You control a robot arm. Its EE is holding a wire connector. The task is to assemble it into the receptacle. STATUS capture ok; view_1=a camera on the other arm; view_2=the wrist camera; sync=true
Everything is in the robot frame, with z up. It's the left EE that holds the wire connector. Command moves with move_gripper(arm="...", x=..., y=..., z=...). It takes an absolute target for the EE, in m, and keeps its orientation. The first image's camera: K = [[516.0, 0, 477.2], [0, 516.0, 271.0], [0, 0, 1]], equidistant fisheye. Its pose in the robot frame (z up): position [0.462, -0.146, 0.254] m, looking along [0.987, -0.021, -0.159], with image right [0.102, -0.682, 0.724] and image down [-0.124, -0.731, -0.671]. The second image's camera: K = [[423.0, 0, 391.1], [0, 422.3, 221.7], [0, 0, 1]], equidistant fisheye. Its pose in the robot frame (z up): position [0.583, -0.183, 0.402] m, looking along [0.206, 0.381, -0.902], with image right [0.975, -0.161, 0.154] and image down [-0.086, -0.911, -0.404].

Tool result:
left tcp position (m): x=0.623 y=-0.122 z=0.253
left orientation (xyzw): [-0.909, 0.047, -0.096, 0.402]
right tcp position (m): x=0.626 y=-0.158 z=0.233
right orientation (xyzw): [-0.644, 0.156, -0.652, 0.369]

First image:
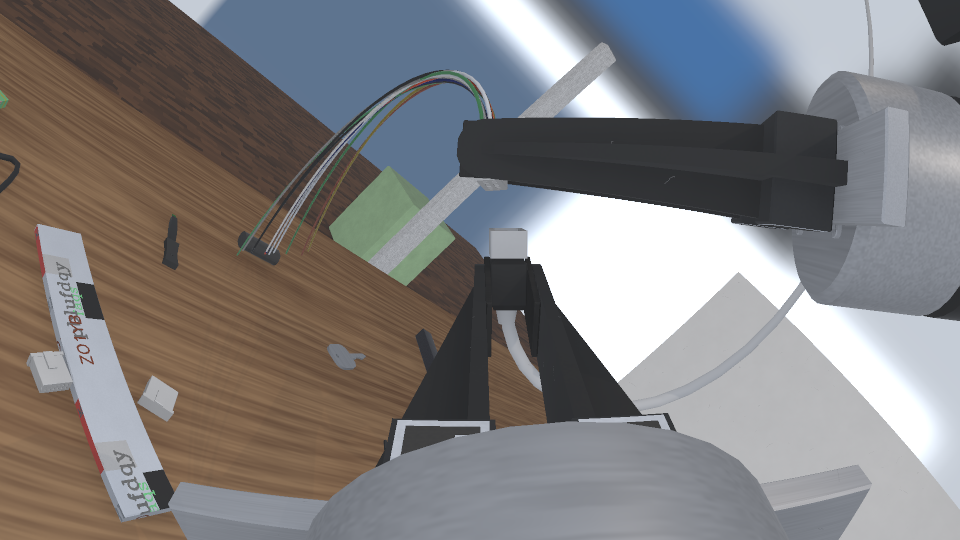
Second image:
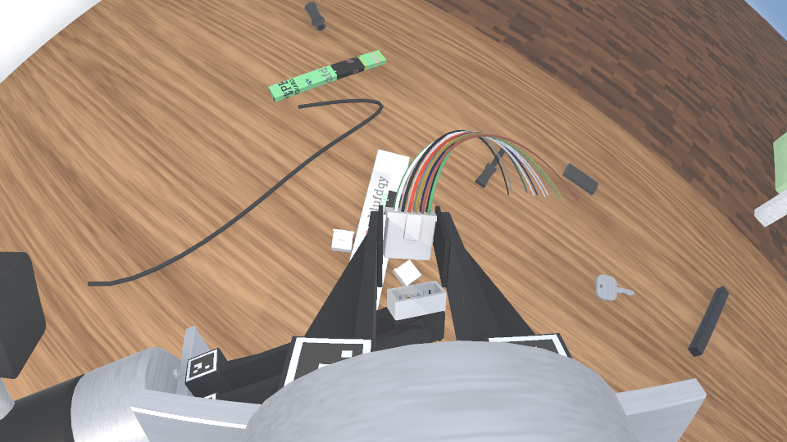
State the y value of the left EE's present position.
-0.122 m
